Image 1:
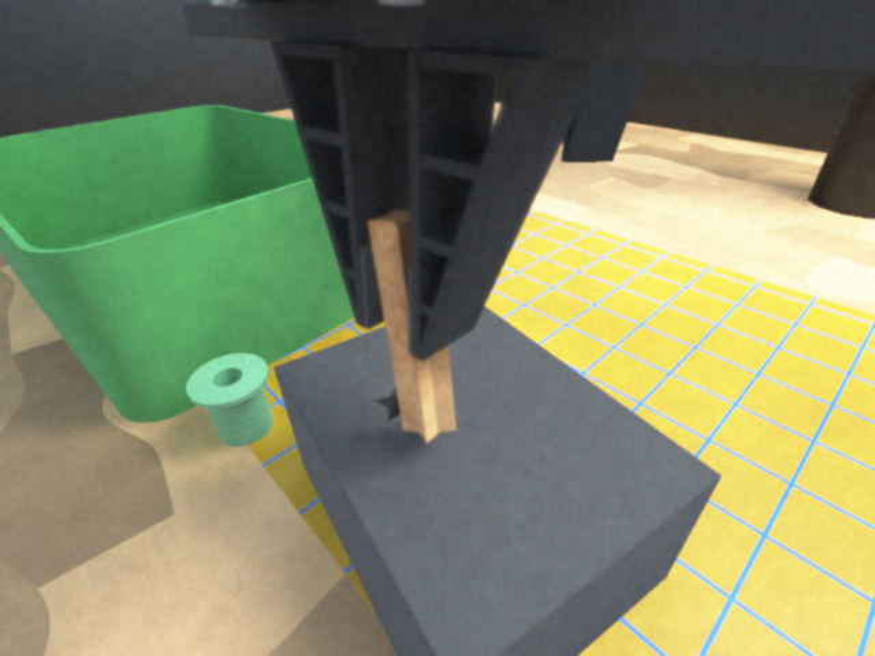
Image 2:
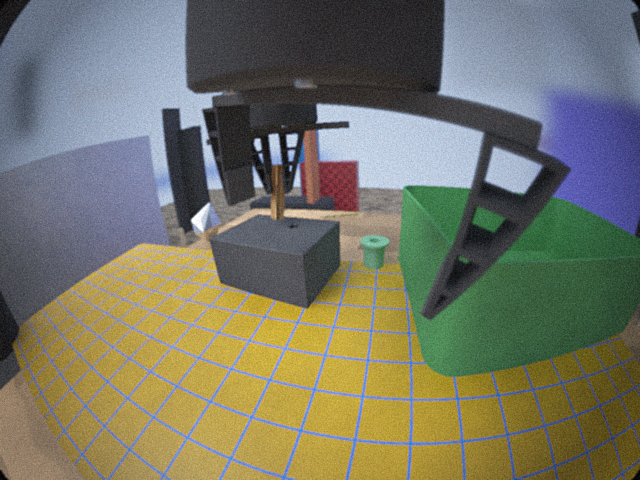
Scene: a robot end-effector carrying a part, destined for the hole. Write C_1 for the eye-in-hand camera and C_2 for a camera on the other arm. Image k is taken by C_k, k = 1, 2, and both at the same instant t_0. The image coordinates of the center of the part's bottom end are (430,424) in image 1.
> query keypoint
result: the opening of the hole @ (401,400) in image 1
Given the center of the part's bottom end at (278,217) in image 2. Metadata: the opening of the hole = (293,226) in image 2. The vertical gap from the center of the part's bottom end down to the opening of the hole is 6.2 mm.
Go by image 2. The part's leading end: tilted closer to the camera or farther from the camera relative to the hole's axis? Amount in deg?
Farther, 5°
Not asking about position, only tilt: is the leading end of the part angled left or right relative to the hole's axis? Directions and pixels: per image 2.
Left
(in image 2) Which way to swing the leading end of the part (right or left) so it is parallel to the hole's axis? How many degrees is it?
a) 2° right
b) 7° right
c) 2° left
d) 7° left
b
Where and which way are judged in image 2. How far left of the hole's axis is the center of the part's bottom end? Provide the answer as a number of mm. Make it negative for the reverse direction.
13.5
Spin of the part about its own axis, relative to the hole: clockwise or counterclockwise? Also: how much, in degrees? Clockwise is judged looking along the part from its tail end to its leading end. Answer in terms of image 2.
Counterclockwise, 16°
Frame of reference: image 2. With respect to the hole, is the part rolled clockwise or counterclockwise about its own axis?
Counterclockwise
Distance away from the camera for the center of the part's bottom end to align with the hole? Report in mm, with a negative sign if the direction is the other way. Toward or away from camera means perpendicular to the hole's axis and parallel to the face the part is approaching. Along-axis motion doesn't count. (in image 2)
-9.9
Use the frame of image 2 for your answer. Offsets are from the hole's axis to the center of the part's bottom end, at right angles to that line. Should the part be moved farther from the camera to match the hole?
No
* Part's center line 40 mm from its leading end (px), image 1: (409,265)
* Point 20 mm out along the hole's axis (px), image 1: (395,342)
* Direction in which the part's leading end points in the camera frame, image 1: [0.10, 0.88, 0.46]
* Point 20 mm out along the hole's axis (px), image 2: (291,204)
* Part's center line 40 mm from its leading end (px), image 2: (279,175)
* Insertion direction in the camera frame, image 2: [0.05, 0.92, 0.39]
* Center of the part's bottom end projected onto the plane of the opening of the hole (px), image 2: (278,224)
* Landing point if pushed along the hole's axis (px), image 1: (431,441)
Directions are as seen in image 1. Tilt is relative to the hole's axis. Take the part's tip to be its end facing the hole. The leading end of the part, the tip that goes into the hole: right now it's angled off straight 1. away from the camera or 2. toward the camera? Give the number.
2
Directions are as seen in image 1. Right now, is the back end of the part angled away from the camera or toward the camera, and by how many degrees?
Away from the camera, 8 degrees
